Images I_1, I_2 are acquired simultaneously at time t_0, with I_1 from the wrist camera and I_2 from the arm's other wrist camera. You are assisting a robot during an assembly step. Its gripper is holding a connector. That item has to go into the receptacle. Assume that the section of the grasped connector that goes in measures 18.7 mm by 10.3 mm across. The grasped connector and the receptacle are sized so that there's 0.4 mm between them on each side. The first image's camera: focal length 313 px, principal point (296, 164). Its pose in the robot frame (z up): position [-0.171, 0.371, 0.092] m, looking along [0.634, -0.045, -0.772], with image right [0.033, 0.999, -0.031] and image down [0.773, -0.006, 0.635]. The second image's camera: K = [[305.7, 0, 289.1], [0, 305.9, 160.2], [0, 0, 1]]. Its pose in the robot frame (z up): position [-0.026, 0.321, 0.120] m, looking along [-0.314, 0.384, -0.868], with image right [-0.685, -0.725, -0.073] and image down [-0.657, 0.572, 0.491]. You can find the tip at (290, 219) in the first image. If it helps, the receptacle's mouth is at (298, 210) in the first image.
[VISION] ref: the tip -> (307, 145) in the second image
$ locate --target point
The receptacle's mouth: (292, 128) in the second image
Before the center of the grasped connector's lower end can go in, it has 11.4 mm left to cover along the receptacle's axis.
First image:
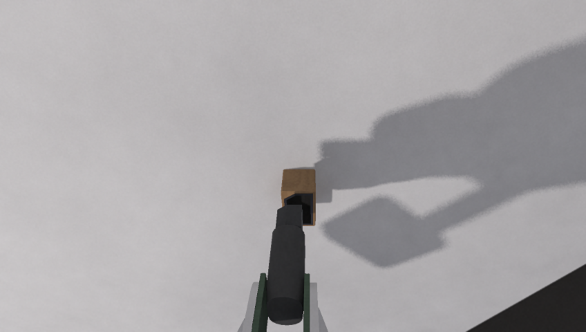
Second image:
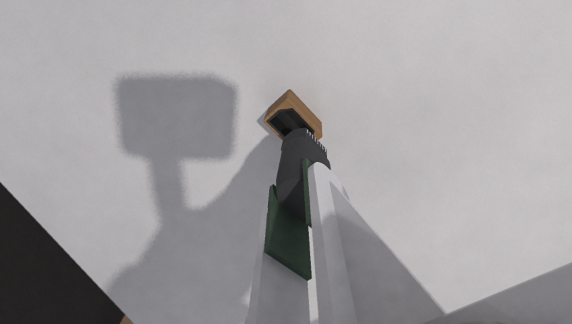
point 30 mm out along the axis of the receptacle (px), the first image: (297, 266)
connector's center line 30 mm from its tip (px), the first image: (286, 284)
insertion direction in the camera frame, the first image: [0.03, -0.63, 0.77]
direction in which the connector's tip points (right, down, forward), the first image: [0.03, -0.63, 0.77]
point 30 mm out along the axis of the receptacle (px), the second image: (287, 161)
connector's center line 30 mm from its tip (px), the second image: (305, 185)
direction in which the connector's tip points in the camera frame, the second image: [0.07, -0.49, 0.87]
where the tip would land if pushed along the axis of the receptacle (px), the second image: (307, 134)
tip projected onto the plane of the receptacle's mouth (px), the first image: (291, 200)
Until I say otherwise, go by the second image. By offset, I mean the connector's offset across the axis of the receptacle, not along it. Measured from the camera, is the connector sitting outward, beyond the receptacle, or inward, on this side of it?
Outward
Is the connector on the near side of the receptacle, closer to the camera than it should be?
No
